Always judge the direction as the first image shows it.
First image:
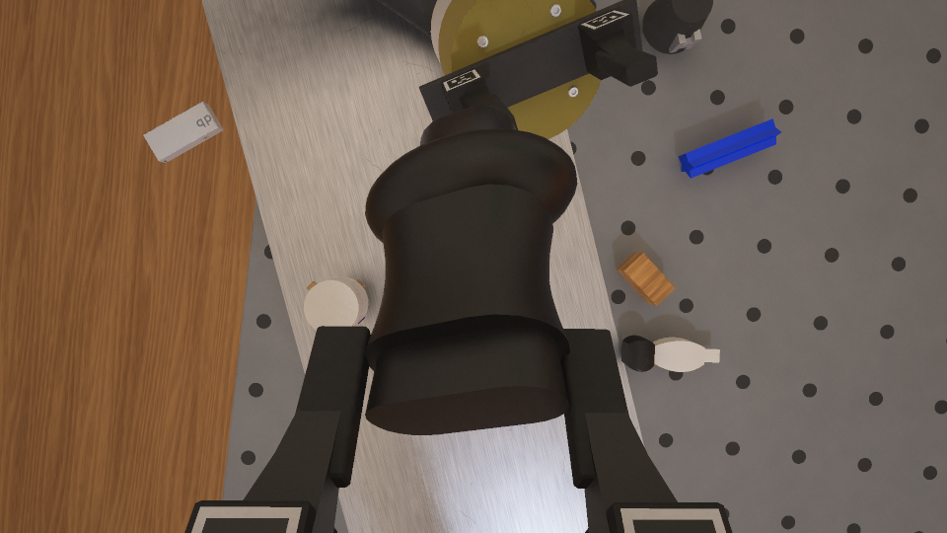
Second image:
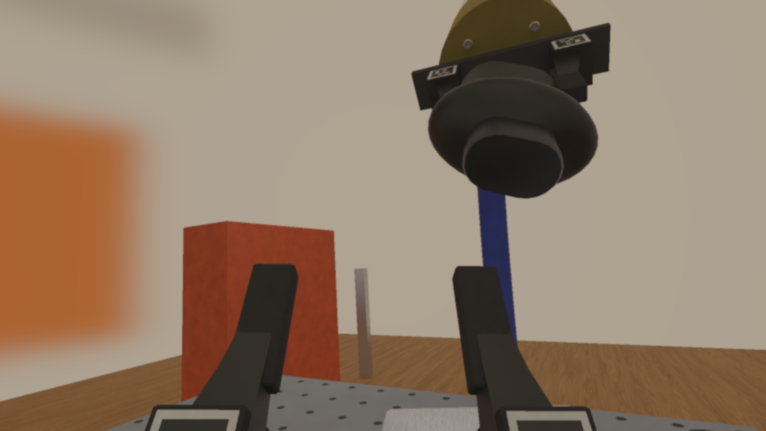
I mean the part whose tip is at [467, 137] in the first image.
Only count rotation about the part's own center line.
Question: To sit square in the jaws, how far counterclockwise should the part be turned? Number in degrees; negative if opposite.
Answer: -23
